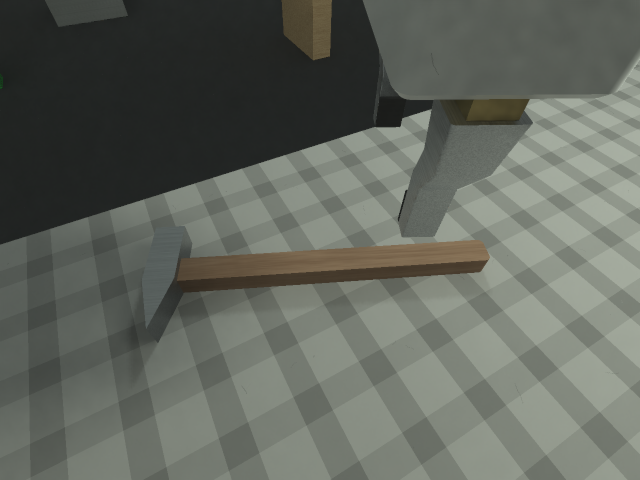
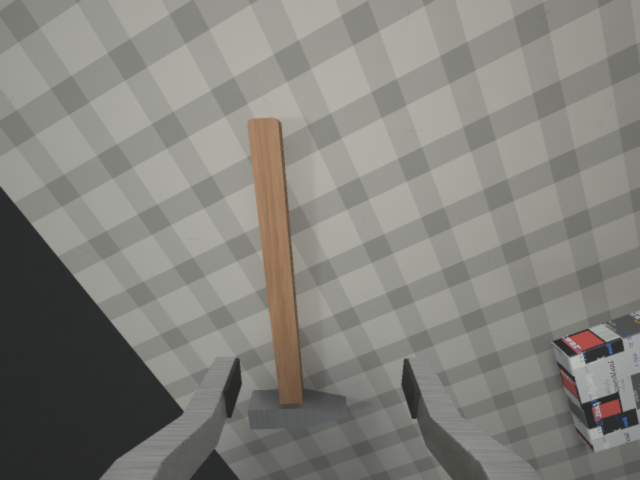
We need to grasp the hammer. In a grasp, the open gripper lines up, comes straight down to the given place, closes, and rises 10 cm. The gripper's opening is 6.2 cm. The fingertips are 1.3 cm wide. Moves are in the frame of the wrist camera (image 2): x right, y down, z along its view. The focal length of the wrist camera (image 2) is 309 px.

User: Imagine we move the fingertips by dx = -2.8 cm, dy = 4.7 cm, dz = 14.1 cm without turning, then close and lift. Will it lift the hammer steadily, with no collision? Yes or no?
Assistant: Yes
